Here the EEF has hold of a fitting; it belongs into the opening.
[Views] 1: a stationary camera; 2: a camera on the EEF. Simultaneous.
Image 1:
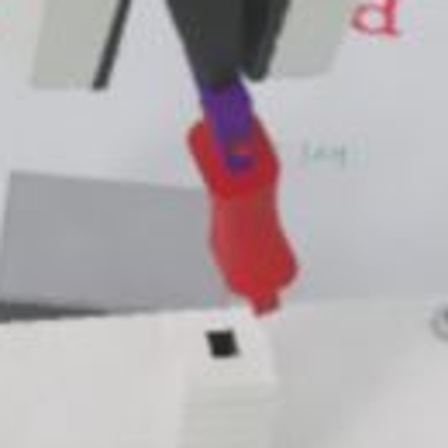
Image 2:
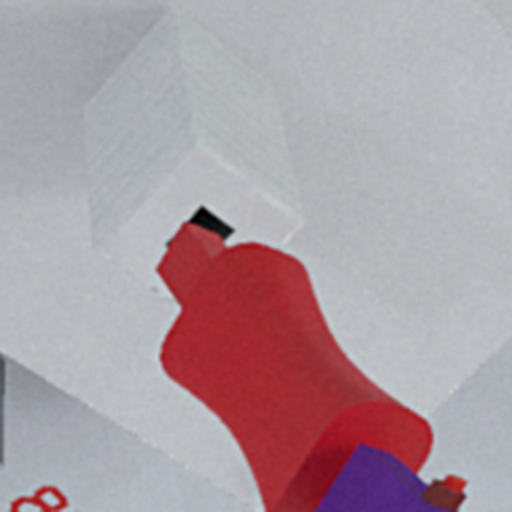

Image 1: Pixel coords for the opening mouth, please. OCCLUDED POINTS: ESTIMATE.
(222, 344)
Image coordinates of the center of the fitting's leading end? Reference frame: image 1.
(262, 300)
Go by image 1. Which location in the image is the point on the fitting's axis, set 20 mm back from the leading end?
(238, 178)
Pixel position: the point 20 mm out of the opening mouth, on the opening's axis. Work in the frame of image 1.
(242, 193)
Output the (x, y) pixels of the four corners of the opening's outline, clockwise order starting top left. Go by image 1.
(204, 331), (233, 329), (240, 356), (212, 358)
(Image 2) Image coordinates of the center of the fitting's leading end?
(186, 251)
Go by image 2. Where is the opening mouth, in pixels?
(200, 237)
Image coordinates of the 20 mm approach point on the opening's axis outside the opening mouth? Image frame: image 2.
(226, 412)
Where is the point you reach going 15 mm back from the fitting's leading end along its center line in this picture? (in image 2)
(284, 388)
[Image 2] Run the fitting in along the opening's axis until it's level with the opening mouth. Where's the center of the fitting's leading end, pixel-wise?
(178, 195)
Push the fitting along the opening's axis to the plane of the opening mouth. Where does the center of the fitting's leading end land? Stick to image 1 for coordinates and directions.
(255, 352)
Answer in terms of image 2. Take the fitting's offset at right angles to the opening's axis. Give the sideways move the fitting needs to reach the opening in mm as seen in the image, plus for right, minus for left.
+1.0 mm
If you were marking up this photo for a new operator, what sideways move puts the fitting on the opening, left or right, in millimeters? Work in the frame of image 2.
Right, 1.0 mm
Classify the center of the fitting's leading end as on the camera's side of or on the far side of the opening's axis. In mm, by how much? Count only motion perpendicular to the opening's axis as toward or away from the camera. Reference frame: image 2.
3.1 mm to the camera's side
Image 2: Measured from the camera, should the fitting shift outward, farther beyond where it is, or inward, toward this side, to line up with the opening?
Outward
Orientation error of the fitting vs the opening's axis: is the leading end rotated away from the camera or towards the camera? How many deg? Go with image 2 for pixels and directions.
3.7° towards
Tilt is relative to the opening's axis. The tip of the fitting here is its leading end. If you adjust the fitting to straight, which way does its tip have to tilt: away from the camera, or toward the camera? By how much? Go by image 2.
Away from the camera, 3.7 degrees
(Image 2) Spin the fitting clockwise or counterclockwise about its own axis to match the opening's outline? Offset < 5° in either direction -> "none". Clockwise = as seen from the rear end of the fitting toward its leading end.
clockwise
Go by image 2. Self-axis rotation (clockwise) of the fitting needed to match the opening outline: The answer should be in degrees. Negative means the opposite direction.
8.5
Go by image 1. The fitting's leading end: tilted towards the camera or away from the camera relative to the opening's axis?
away
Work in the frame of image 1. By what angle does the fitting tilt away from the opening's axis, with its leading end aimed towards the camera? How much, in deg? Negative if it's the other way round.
-13.3
